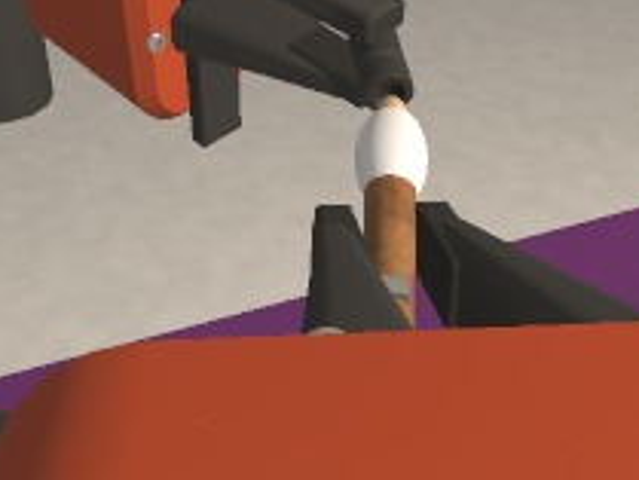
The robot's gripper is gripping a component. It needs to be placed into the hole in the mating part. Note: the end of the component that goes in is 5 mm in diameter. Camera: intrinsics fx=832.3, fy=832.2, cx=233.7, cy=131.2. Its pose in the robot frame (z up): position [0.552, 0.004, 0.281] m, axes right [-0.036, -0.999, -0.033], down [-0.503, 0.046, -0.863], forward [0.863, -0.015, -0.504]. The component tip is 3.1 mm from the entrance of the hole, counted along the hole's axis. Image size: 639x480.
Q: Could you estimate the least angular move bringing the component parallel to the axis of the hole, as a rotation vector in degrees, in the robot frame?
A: [-2, 1, 10]
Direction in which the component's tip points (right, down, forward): [0.14, -0.68, 0.72]
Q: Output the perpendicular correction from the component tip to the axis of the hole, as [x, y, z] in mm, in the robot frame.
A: [0.0, -0.2, 0.2]
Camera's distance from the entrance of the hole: 15.7 cm
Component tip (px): (390, 106)
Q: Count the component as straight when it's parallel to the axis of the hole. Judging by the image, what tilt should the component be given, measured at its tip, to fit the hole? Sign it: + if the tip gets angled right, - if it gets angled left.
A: -10°
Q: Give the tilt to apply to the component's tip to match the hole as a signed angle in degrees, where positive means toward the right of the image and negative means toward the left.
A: -10°
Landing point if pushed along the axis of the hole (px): (387, 95)
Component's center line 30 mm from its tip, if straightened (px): (425, 230)
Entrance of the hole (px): (388, 94)
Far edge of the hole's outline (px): (392, 105)
